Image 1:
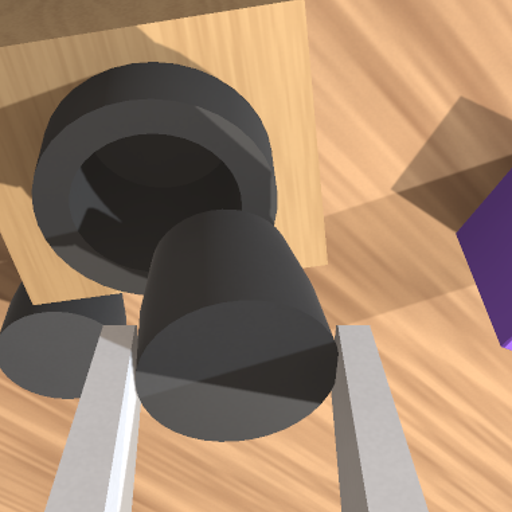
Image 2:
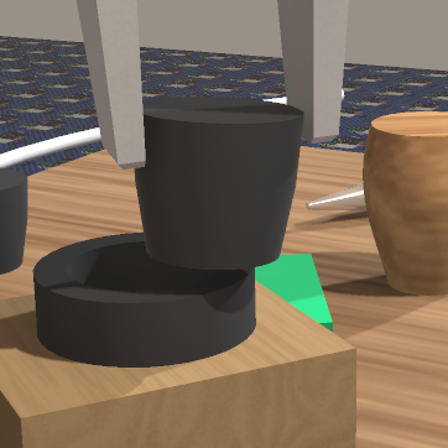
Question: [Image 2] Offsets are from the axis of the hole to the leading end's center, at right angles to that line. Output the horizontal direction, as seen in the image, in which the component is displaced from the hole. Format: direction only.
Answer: right
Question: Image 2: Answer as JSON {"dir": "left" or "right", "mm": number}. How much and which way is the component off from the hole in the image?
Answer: {"dir": "right", "mm": 13.0}
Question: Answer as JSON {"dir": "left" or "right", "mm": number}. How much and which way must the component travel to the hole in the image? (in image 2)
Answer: {"dir": "left", "mm": 13.0}
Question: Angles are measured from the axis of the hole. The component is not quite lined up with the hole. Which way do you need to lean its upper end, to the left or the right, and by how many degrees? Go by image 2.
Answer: To the left, 3°
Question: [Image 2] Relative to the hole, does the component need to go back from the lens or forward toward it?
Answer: Back from the lens, 7.2 mm.
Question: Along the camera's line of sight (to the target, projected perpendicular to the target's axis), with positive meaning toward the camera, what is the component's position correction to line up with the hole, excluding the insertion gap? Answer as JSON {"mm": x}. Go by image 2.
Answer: {"mm": -7.2}
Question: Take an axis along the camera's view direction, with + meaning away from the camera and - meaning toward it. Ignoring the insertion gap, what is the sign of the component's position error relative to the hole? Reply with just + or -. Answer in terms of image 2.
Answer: -
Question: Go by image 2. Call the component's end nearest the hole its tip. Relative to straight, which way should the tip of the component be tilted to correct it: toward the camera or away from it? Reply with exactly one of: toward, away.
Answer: away
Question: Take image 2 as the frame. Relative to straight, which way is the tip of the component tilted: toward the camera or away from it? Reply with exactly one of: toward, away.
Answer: toward
